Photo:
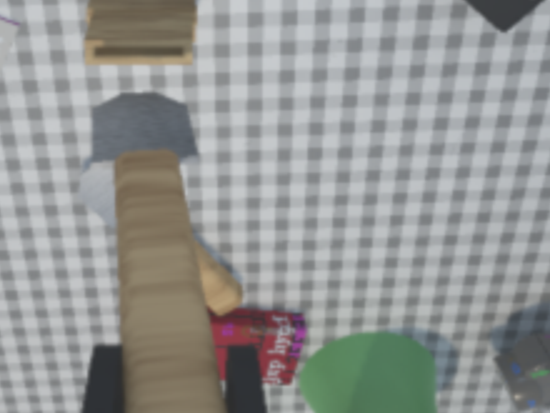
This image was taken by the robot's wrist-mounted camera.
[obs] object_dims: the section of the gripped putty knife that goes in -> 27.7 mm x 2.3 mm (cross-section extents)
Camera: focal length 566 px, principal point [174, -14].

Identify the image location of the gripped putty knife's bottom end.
[137, 93]
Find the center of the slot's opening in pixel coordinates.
[138, 52]
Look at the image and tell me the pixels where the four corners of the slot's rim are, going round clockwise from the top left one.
[92, 47], [184, 47], [184, 57], [93, 57]
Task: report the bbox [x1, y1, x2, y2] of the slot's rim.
[92, 47, 184, 57]
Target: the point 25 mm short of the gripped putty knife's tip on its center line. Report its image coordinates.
[144, 148]
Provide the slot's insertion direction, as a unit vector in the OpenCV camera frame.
[0.00, -0.38, 0.92]
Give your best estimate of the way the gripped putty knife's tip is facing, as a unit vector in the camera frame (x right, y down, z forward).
[-0.13, -0.42, 0.90]
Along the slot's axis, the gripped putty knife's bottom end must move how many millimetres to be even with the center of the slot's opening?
12.7 mm
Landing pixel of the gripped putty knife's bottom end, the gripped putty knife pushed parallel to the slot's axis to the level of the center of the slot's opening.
[140, 72]
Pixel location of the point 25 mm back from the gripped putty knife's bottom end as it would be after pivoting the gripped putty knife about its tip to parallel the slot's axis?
[132, 146]
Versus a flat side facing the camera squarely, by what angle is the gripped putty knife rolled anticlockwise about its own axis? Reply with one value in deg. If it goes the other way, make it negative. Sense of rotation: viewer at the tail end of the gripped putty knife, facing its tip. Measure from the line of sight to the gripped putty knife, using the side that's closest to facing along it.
-6.0
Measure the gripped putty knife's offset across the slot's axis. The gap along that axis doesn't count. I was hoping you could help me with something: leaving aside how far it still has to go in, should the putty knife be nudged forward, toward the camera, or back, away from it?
forward
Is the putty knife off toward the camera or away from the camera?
away from the camera
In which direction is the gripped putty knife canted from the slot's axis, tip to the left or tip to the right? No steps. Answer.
Left
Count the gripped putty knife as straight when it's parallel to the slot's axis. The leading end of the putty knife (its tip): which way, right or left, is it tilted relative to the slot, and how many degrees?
Left, 7.4°
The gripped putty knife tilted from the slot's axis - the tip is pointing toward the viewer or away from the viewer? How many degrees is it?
Toward, 1.4 deg
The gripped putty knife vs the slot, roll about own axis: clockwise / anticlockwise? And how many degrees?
Clockwise, 2.0 deg
